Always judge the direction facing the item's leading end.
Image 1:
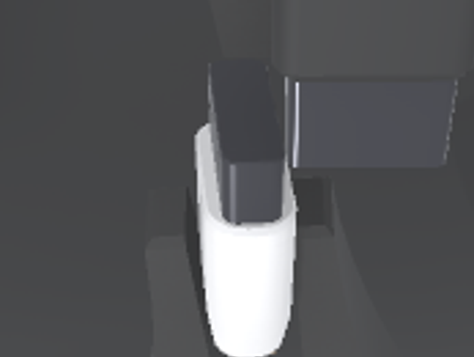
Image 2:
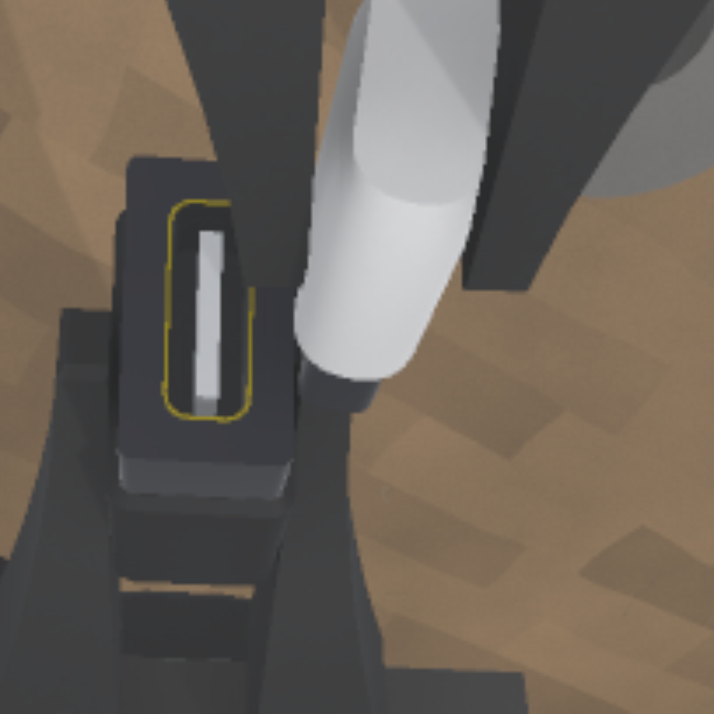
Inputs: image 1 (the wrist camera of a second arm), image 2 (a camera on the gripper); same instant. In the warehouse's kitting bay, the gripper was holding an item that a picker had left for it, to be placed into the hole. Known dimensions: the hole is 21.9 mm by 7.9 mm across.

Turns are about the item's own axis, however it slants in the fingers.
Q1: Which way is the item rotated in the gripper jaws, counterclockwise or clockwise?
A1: Counterclockwise
